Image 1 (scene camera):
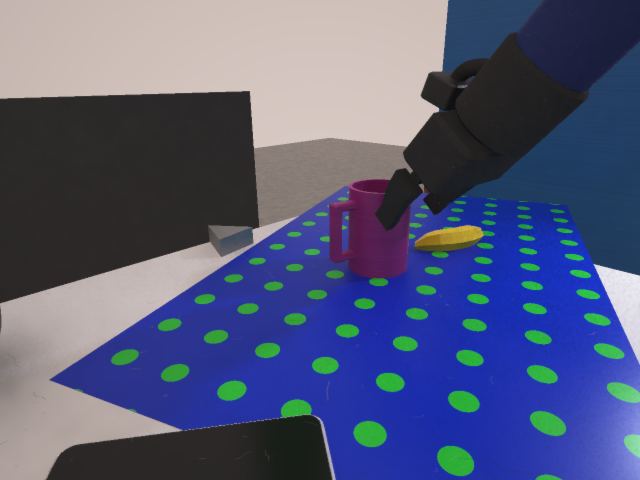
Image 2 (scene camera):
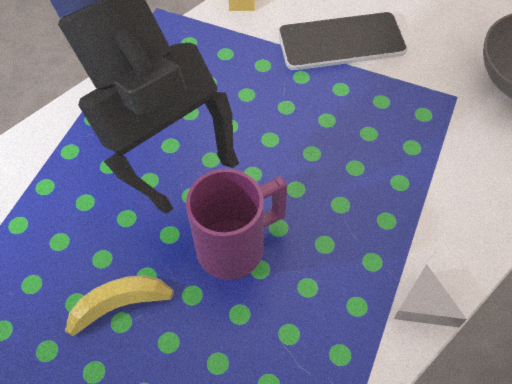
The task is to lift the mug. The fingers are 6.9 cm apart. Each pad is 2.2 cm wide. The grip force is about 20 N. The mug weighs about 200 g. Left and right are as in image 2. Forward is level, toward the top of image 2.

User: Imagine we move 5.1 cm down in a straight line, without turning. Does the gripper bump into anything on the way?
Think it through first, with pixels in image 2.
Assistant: Path of the gripper's tip: [199, 186] to [203, 212]
Height above the table: 7.4 cm to 2.3 cm
Nothing is in the way.
Answer: No
